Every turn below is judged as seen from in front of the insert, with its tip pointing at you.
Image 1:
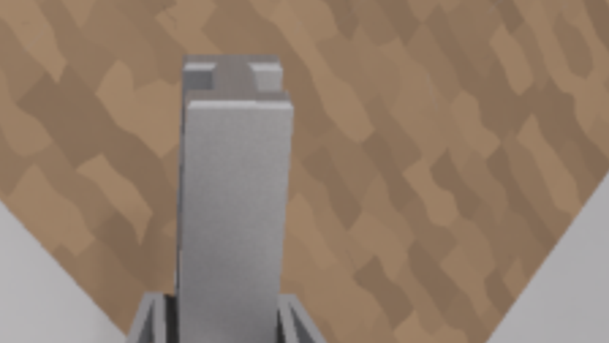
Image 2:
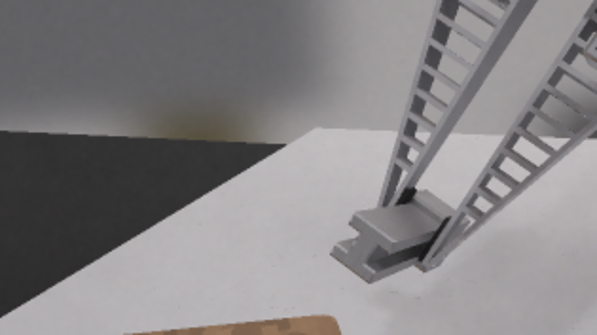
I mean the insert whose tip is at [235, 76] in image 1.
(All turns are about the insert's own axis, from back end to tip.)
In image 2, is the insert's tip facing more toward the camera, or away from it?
toward
